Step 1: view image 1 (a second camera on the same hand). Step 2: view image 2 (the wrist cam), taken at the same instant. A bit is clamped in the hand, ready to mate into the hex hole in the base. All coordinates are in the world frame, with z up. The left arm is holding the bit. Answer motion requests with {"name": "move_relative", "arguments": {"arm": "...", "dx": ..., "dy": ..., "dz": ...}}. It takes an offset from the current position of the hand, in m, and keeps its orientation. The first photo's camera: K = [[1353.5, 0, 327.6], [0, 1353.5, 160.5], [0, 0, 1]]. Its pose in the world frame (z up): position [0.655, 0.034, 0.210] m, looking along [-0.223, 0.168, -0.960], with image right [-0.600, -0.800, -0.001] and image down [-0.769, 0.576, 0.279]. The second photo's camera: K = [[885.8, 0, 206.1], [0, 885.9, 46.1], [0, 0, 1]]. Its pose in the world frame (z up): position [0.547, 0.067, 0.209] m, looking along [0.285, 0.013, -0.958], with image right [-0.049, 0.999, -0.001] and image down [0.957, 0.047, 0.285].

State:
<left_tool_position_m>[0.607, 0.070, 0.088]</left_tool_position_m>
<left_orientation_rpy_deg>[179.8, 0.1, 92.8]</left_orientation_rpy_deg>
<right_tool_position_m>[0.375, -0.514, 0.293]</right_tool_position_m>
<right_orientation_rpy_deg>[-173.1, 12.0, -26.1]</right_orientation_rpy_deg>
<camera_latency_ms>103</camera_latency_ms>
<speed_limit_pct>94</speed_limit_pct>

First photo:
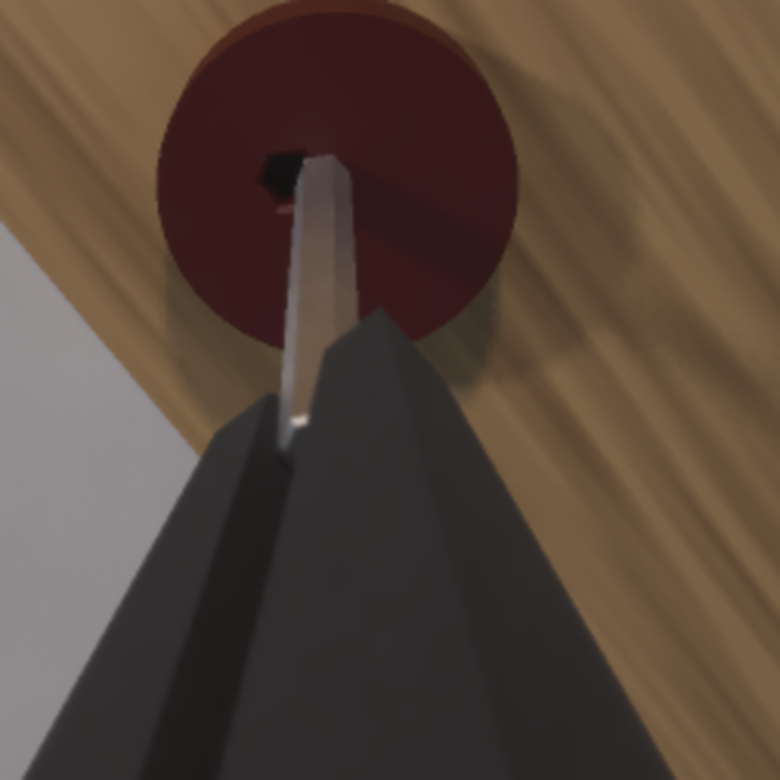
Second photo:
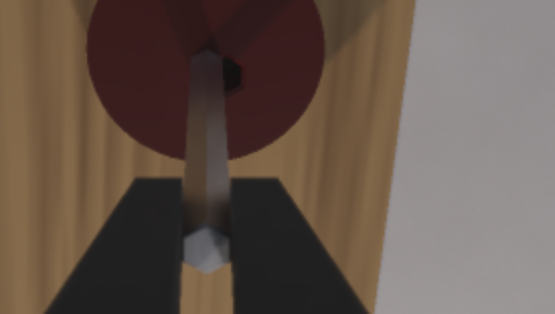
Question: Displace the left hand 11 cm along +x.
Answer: {"name": "move_relative", "arguments": {"arm": "left", "dx": 0.110, "dy": 0.000, "dz": 0.000}}

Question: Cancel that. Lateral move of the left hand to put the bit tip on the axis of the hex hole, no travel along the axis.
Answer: {"name": "move_relative", "arguments": {"arm": "left", "dx": 0.002, "dy": 0.004, "dz": 0.000}}
